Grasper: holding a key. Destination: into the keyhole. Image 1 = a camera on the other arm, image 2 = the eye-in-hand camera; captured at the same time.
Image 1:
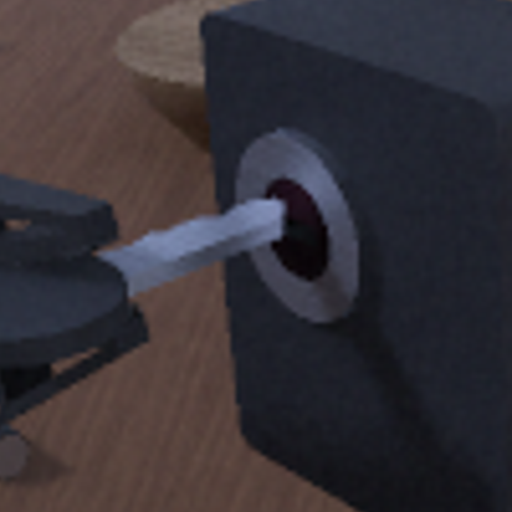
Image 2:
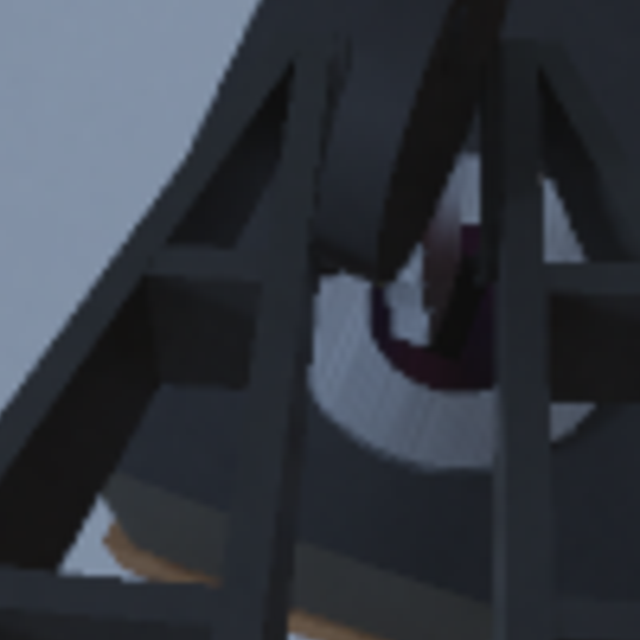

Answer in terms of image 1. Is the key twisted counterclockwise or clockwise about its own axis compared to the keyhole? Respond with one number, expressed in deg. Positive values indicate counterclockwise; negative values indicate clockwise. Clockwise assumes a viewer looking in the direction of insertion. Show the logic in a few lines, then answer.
Across its leading end, its midline runs from [279, 200] to [280, 219]
Matched to the keyhole, that would run from [278, 200] to [280, 219]
So it's rolled about 2° clockwise
Answer: -2
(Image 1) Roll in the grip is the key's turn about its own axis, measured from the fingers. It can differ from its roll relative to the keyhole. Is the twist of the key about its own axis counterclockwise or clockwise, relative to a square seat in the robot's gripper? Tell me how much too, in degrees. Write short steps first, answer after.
Across its leading end, its midline runs from [279, 200] to [280, 219]
Square in the fingers, that would run from [277, 200] to [282, 219]
So it's rolled about 19° clockwise
Answer: clockwise, 19 degrees
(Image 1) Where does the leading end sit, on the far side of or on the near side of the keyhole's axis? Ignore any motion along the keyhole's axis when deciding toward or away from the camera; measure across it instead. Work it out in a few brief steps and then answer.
Image 1: leading end at [279, 210], keyhole at [295, 229]
Image 2: leading end at [421, 322], keyhole at [459, 306]
Let g be the gap along the axis, d the offset away from image 1's camera, and s the offset downward in image 1
s ≈ -3.2 mm
In image 1 it looks 1.1 mm out along the axis: 0.84 g + 0.55 d = 1.1
In image 2 it looks -1.4 mm out along the axis: 0.36 g - 0.91 d + 0.2 s = -1.4
Solving: g = 0.6 mm, d = 1.1 mm
Answer: far side
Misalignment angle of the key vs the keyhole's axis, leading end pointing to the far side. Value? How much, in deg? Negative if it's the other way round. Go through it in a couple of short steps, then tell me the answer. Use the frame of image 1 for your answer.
If it were straight, the key would be seen about 57° from end-on
It's seen about 57° from end-on
Its back end leans 57 - 57 = 0°
Answer: 0
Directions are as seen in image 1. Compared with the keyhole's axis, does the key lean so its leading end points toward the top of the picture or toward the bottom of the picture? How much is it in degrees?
0 degrees
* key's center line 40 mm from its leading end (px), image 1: [28, 308]
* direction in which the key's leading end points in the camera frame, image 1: [0.73, -0.37, 0.57]
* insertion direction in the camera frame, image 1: [0.73, -0.37, 0.57]
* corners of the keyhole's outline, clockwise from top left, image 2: [460, 252], [495, 263], [458, 362], [423, 350]
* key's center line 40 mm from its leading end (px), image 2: [422, 80]
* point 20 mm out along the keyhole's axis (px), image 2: [465, 202]
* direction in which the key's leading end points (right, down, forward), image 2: [0.01, 0.58, 0.82]
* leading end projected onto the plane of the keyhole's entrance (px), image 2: [421, 325]
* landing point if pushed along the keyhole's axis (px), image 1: [282, 208]
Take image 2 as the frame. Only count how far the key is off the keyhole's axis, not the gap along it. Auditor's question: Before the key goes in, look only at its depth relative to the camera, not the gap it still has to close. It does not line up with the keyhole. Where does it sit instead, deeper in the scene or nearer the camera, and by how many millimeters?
Nearer the camera, 1.7 mm
